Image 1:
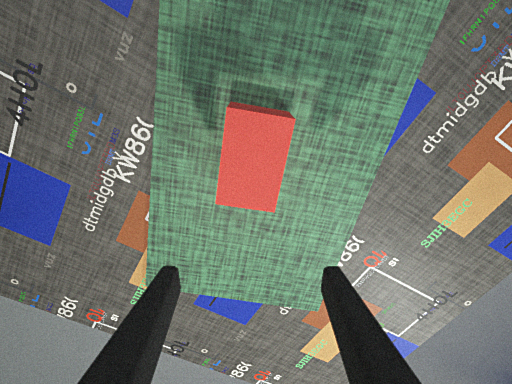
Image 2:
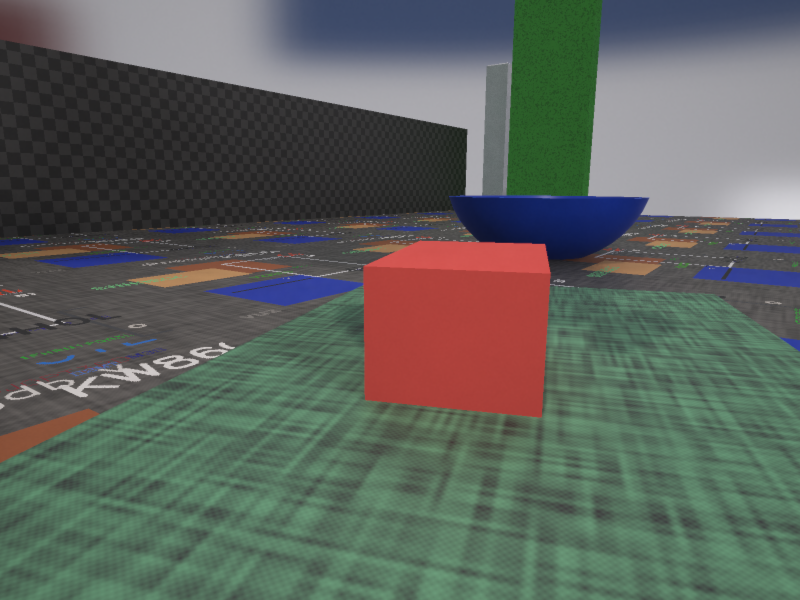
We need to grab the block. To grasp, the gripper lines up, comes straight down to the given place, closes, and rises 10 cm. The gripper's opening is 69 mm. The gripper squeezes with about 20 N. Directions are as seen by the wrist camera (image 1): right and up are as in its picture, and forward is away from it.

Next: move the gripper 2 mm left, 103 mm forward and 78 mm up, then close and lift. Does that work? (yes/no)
yes

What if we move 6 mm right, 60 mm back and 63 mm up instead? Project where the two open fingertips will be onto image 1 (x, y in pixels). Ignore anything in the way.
(137, 109) and (402, 112)

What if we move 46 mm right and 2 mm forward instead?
(273, 276) and (413, 277)

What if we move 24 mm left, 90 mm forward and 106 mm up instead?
(181, 113) and (265, 114)

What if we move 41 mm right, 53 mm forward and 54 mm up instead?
(262, 173) and (362, 174)
